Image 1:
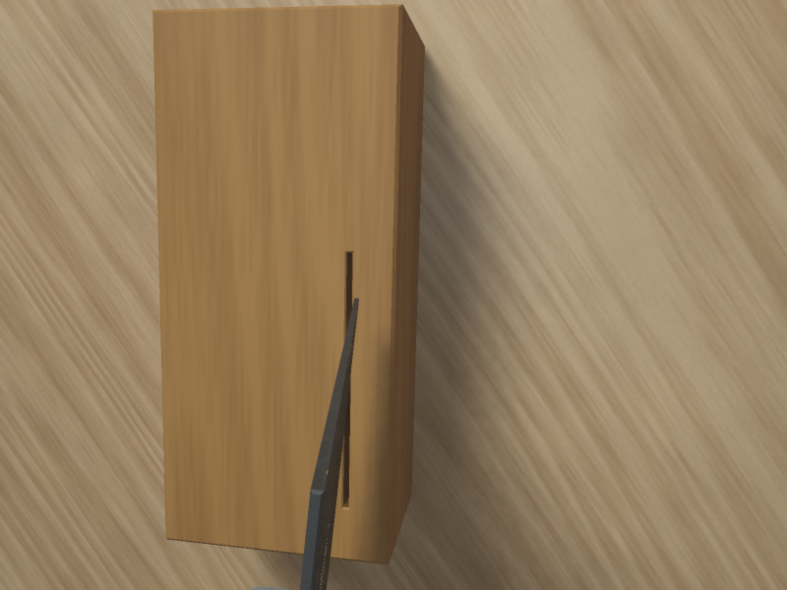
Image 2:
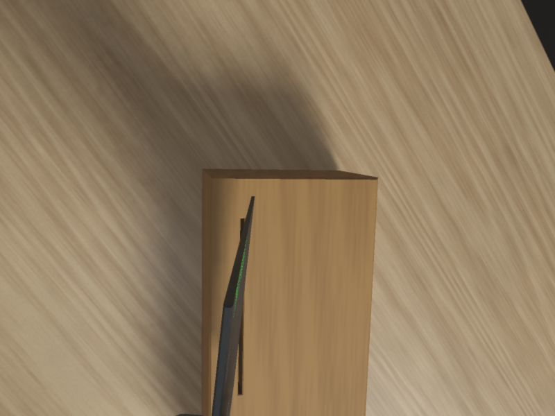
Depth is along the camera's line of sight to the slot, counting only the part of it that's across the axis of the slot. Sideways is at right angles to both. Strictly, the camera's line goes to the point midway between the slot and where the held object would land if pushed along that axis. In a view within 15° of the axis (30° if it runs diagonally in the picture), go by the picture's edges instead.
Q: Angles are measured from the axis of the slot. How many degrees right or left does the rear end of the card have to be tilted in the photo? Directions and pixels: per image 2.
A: 10° right.

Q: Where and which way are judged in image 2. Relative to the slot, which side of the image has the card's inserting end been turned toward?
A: Right

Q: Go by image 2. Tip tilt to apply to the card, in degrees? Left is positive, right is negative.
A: +10°

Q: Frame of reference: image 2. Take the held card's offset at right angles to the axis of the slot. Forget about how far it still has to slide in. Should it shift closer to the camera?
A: No

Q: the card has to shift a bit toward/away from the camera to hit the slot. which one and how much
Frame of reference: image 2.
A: away, 7 mm

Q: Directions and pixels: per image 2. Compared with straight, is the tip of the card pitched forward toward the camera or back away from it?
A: The tip is pitched back away from the camera.

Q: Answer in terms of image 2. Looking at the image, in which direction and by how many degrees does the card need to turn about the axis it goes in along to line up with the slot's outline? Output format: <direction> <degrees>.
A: counterclockwise 5

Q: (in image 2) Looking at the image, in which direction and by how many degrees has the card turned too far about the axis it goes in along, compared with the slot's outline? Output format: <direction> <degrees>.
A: clockwise 5

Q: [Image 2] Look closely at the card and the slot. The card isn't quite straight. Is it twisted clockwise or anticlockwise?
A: clockwise
